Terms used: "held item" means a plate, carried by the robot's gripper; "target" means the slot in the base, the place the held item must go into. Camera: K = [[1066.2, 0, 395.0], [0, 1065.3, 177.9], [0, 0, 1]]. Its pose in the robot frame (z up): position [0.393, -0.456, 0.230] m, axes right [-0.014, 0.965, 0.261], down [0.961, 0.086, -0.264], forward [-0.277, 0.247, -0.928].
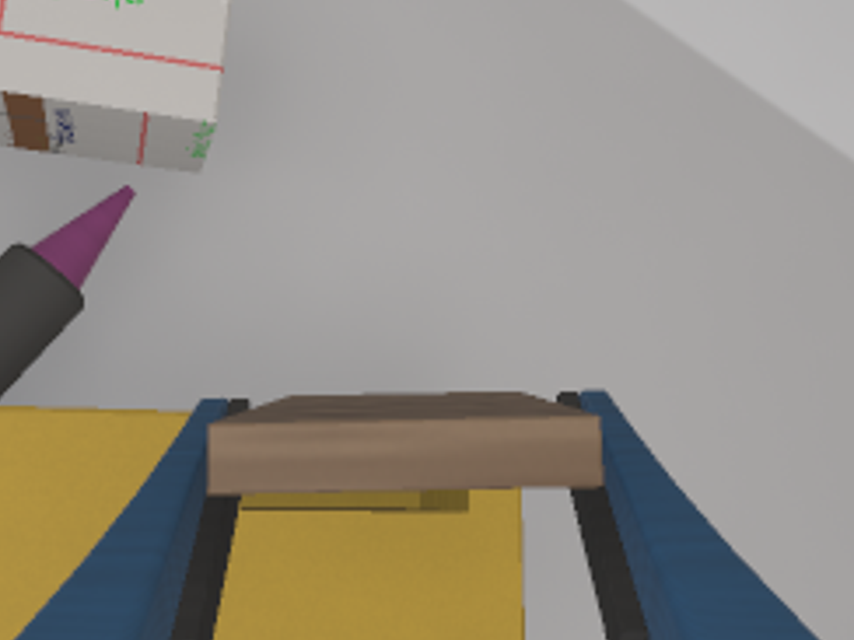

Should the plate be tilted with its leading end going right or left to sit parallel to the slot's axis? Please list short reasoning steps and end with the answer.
Leading end at (403, 413)
50 mm back along its center line: (404, 442)
If it were straight, that would be at (543, 383)
The difference has a component of 133.1 px left
At about 10.0 px/mm, that's 133.1 / 10.0 = 13.3 mm
Its tail end leans asin(13.3 / 50) = 15° that way, so its leading end points right
Final answer: Left
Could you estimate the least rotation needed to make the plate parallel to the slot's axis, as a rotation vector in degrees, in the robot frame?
[-15, -7, 0]
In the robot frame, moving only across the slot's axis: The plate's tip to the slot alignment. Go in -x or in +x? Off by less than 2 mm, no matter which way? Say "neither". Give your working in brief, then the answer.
Move right ≈ -4.4 mm, along [-0.01, 1.00, 0.00]
Move down in the image ≈ 9.8 mm, along [1.00, 0.01, 0.00]
x: -4.4 × -0.01 + 9.8 × 1.0 = 9.8 mm
Final answer: +x
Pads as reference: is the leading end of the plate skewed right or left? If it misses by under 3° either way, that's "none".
none
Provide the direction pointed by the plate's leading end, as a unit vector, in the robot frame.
[-0.12, 0.26, -0.96]
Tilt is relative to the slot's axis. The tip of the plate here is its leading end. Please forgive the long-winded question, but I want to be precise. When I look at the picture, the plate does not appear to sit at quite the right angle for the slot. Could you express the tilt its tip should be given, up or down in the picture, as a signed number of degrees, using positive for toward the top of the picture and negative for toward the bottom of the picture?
-6°
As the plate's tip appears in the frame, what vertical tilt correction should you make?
Tip tilted down
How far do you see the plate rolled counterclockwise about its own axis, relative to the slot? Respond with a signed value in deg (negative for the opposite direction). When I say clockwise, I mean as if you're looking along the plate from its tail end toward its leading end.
3
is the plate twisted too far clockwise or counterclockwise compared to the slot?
counterclockwise
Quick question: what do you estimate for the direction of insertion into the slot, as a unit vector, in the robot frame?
[0.00, 0.00, -1.00]
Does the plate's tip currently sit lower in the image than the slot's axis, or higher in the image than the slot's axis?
Higher
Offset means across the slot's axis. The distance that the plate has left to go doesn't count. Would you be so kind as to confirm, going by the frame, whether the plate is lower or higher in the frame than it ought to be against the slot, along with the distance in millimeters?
Higher, 9.8 mm
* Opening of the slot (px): (358, 487)
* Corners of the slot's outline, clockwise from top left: (244, 460), (467, 464), (468, 512), (241, 510)
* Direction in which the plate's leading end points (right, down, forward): [0.01, 0.16, 0.99]
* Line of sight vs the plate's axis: 3°
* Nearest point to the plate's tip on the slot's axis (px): (372, 487)
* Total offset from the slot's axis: 10.8 mm
